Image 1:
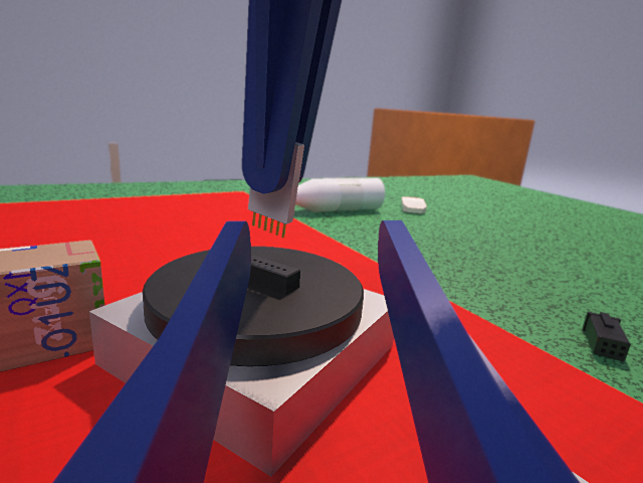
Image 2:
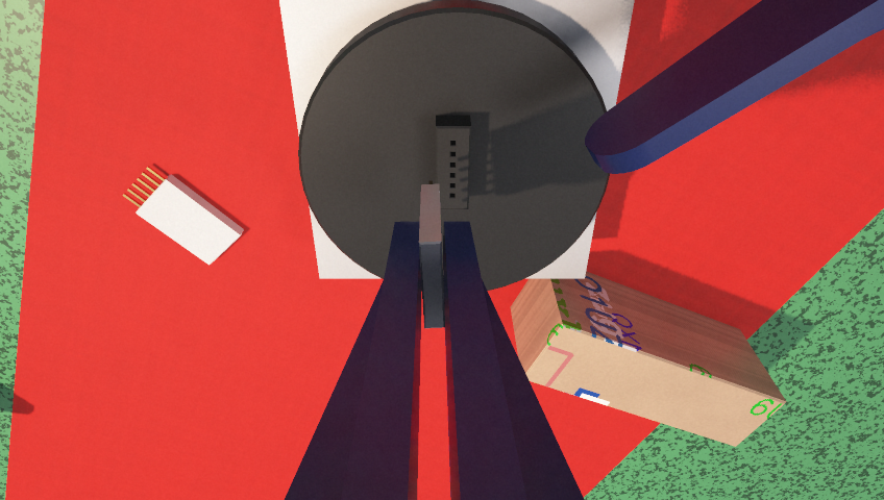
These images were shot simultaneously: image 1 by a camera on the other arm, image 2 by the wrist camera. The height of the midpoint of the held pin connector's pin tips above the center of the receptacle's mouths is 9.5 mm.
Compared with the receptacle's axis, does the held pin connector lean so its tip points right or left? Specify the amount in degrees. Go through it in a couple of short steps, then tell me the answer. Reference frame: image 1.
Tip at (267, 231)
10 mm back along its center line: (271, 203)
If it were straight, that would be at (268, 202)
The difference has a component of 2.7 px right
At about 3.04 px/mm, that's 2.7 / 3.04 = 0.9 mm
Its tail end leans asin(0.9 / 10) = 5° that way, so its tip points left
Answer: 5 deg left

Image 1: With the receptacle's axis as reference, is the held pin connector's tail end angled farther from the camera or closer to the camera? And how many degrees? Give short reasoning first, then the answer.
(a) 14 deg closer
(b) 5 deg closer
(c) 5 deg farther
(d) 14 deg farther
If it were straight, the held pin connector would be seen about 73° from end-on
It's seen about 68° from end-on
Its tail end leans 73 - 68 = 5° closer to the camera, so its tip points farther from the camera
Answer: b

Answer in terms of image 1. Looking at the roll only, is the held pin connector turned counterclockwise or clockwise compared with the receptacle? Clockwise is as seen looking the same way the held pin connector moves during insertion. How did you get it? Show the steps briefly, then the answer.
Across its tip, its midline runs from (252, 225) to (283, 238)
Matched to the receptacle, that would run from (253, 225) to (283, 238)
So it's rolled about 2° counterclockwise
Answer: Counterclockwise

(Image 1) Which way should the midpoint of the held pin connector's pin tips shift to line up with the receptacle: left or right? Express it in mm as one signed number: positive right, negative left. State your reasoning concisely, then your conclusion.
Tip at (267, 231), receptacle at (269, 264)
Gap along the axis ≈ 9.5 mm
Pushed straight in, it lands at (267, 257)
Its miss has a component of 2.6 px left
Scale that way ≈ 2.96 px/mm
Offset = 2.6 / 2.96 = 0.9 mm
Answer: 0.9

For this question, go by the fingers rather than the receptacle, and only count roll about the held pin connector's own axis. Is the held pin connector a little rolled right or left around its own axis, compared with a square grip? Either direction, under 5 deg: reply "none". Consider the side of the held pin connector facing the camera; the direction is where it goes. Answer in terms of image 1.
none

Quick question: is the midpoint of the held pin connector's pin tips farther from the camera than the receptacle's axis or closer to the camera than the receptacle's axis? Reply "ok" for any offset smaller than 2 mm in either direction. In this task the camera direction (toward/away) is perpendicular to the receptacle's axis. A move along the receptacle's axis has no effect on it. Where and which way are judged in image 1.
Farther

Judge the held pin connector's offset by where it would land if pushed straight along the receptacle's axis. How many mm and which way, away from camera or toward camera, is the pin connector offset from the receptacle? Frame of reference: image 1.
6.4 mm away from the camera.
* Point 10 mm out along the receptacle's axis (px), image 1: (270, 236)
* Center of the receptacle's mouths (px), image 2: (452, 170)
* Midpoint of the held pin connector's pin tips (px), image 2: (432, 210)
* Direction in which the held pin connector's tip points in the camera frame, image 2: [-0.02, -0.45, 0.89]
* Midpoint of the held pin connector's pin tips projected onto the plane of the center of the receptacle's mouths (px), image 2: (432, 189)
